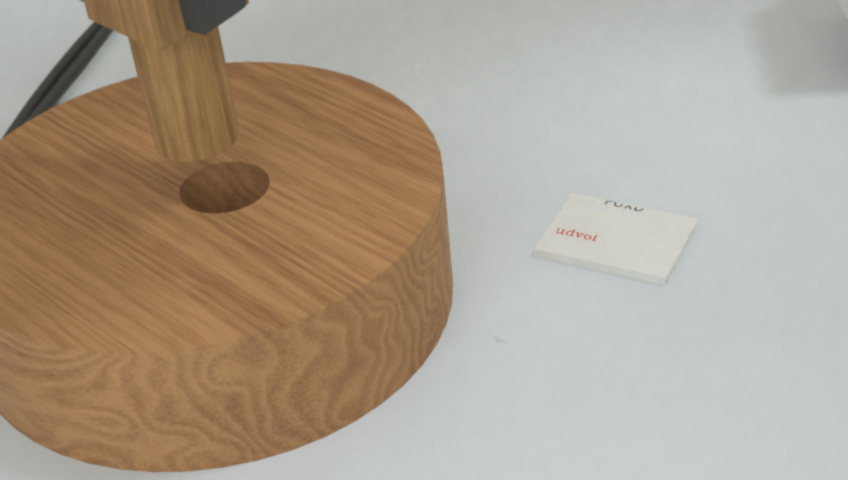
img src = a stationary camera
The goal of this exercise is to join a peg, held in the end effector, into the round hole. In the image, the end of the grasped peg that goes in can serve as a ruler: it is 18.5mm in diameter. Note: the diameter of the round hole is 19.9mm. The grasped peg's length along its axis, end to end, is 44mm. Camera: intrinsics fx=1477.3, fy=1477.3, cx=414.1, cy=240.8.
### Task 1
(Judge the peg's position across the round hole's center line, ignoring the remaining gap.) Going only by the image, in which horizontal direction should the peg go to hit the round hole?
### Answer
Rightward

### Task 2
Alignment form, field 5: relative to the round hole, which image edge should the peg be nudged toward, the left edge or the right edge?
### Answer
Right edge

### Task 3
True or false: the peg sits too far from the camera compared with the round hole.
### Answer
True

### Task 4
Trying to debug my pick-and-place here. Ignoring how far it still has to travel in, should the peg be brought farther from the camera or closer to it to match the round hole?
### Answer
Closer
